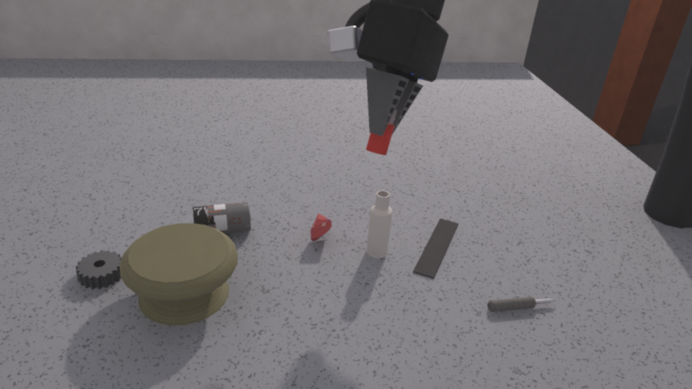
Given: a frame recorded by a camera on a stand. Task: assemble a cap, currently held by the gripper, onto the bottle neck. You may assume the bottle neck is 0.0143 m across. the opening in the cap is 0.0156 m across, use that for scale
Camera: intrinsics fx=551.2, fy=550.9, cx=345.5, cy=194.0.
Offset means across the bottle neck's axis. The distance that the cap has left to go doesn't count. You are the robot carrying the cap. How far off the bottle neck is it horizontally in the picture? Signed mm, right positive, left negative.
-11.8 mm

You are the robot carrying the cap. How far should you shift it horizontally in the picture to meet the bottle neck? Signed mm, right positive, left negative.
+11.8 mm

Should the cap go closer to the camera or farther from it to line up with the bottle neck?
Closer

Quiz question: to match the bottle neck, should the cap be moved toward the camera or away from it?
Toward it

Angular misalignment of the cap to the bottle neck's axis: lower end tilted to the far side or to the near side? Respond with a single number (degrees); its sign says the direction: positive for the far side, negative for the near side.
-22

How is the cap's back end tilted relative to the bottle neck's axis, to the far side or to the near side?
far side

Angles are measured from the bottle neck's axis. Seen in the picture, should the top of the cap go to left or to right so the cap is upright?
left

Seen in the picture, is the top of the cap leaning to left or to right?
right

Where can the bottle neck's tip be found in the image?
[383, 193]

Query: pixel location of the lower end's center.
[376, 152]

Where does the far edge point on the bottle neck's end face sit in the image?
[383, 190]

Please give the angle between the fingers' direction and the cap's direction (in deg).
0°

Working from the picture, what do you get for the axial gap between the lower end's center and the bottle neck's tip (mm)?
44.1 mm

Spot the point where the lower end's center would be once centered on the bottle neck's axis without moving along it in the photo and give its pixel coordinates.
[387, 156]

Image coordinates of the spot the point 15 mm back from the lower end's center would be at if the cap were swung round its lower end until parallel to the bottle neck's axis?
[377, 138]

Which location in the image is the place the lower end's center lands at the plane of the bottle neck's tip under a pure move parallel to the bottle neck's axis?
[372, 189]
